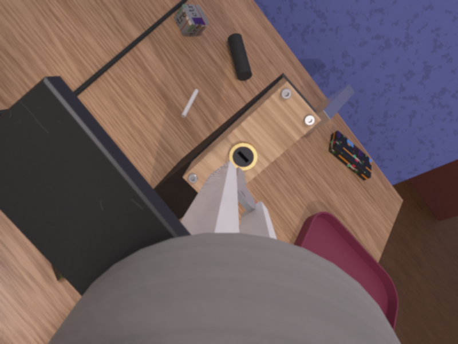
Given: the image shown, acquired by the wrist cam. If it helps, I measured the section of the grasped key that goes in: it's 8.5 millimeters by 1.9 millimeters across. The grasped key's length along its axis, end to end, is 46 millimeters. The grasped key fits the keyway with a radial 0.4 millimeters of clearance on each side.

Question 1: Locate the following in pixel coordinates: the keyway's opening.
[243, 156]
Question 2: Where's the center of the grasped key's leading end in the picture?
[241, 171]
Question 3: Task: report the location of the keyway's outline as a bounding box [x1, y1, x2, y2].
[237, 150, 249, 163]
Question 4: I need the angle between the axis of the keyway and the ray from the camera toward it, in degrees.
15.7°
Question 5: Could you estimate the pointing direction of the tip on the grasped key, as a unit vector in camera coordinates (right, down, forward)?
[0.04, -0.27, 0.96]
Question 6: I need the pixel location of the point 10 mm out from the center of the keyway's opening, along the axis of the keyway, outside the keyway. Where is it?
[242, 161]
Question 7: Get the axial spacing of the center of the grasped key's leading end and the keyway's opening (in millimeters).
34.7 mm
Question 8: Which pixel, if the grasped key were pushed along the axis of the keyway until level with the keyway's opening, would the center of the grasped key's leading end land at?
[244, 156]
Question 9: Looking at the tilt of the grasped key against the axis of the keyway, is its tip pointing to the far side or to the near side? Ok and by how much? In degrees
Far side, 2.3°
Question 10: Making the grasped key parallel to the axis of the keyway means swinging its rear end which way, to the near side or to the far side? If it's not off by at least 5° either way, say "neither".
neither
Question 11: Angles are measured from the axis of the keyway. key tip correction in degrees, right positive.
1.8
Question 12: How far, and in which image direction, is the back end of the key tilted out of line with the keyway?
1.8° to the right
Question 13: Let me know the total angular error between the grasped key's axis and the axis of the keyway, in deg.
3.0°
